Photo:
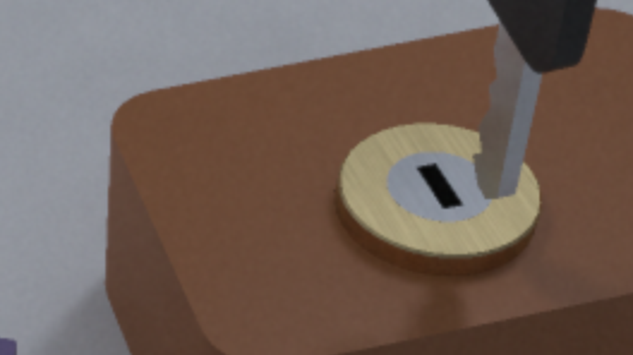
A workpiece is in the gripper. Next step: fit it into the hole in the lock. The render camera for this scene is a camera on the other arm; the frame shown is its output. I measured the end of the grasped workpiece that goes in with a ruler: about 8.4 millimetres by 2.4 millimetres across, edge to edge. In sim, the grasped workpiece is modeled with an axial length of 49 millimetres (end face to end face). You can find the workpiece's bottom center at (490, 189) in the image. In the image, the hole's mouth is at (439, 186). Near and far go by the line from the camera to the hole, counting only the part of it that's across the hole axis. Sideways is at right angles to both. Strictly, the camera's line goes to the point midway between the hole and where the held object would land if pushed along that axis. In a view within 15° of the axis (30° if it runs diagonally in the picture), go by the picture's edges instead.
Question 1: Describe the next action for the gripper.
Tilt the workpiece's back end 4 degrees right and 6 degrees away from the camera, pivoting on its bottom. Twist it 4 degrees counterclockwise, as seen from its back end. Move the workpiece 6.5 mm left and 8.7 mm away from the camera. Then slide it straight in.
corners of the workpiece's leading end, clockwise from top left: (477, 184), (495, 180), (503, 194), (484, 198)
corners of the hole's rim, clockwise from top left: (415, 167), (435, 163), (464, 205), (443, 209)
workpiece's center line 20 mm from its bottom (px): (512, 76)
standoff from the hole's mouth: 9.0 mm
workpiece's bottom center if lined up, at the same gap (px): (452, 137)
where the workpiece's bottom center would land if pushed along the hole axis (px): (475, 238)
